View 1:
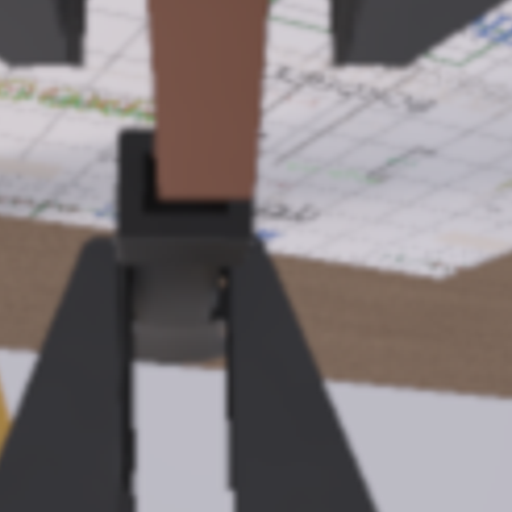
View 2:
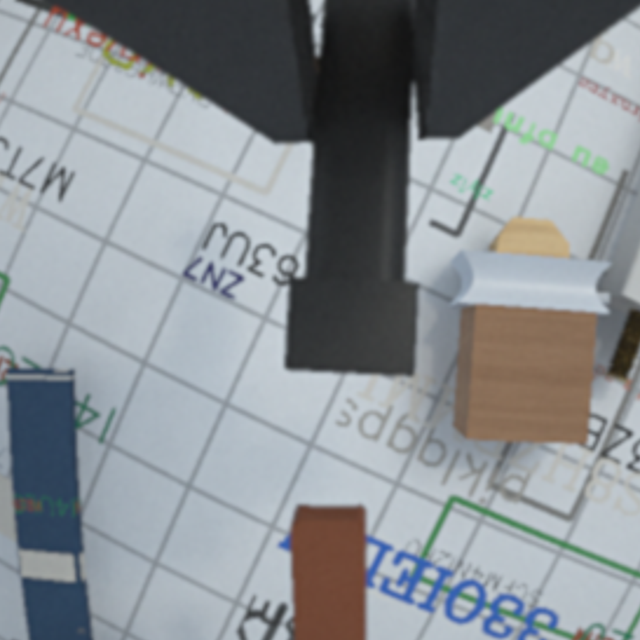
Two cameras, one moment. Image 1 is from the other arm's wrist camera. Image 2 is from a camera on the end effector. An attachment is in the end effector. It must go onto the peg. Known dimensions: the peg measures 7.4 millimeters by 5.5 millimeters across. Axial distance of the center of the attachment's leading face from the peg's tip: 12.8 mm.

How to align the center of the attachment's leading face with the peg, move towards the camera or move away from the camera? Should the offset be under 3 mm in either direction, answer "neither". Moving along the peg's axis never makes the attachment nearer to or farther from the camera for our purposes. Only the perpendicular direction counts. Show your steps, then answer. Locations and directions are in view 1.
View 1: leading end at (185, 183), peg at (208, 170)
View 2: leading end at (350, 373), peg at (329, 512)
Let g be the gap along the axis, d the offset away from view 1's camera, and s the offset to the right in view 1
s ≈ -1.9 mm
In view 1 it looks 1.1 mm out along the axis: 0.49 g - 0.87 d - 0.02 s = 1.1
In view 2 it looks 14.0 mm out along the axis: 0.92 g + 0.39 d + 0.03 s = 14.0
Solving: g = 12.8 mm, d = 6.0 mm
Answer: towards
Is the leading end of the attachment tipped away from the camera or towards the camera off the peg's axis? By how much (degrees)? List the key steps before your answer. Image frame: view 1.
Leading end at (185, 183)
50 mm back along its center line: (173, 299)
If it were straight, that would be at (192, 373)
The difference has a component of 71.2 px away from the camera
At about 7.29 px/mm, that's 71.2 / 7.29 = 9.8 mm
Its back end leans asin(9.8 / 50) = 11° that way, so its leading end points towards the camera
Answer: 11° towards
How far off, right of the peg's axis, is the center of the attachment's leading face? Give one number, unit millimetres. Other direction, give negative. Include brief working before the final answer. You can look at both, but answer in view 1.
Leading end at (185, 183), peg at (208, 170)
Gap along the axis ≈ 12.8 mm
Pushed straight on, it lands at (183, 107)
Its miss has a component of 23.7 px left
Scale that way ≈ 12.6 px/mm
Offset = 23.7 / 12.6 = 1.9 mm
Answer: -1.9
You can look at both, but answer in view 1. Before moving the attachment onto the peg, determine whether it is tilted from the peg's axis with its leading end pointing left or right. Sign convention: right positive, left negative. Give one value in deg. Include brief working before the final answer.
Leading end at (185, 183)
50 mm back along its center line: (173, 299)
If it were straight, that would be at (192, 373)
The difference has a component of 17.9 px left
At about 7.84 px/mm, that's 17.9 / 7.84 = 2.3 mm
Its back end leans asin(2.3 / 50) = 3° that way, so its leading end points right
Answer: +3
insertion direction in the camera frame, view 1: [0.00, -0.33, -0.94]
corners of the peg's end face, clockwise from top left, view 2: (296, 502), (364, 503), (364, 522), (291, 522)
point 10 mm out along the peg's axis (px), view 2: (327, 415)
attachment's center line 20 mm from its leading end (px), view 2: (359, 181)
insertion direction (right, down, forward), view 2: [0.00, 0.99, 0.12]
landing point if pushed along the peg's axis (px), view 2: (351, 491)
